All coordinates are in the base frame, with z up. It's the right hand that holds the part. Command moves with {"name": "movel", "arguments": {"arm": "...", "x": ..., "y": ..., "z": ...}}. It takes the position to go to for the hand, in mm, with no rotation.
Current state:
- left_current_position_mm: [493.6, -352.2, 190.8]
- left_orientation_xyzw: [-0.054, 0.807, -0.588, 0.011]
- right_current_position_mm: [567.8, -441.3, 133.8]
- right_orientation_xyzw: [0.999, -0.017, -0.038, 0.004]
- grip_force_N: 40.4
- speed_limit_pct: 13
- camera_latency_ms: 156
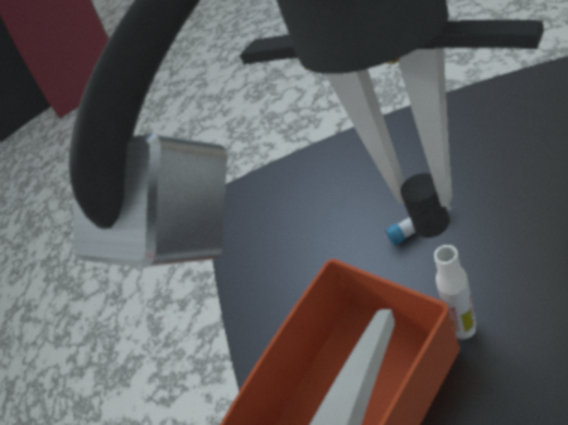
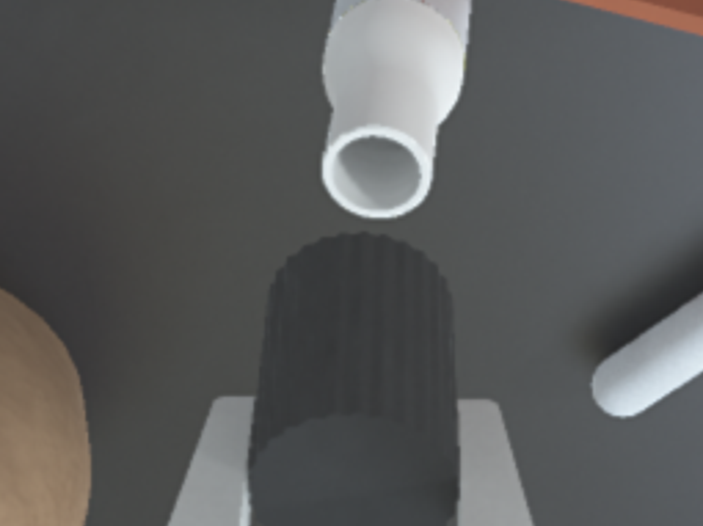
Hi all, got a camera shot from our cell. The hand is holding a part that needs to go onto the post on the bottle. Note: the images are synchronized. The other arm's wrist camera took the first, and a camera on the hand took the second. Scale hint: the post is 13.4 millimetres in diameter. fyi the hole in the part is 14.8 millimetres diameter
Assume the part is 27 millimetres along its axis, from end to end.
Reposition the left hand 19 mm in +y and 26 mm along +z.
{"name": "movel", "arguments": {"arm": "left", "x": 493.6, "y": -333.2, "z": 216.8}}

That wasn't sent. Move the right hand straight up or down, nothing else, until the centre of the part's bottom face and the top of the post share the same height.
{"name": "movel", "arguments": {"arm": "right", "x": 567.8, "y": -441.3, "z": 100.7}}

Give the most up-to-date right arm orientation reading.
[0.999, -0.017, -0.038, 0.004]
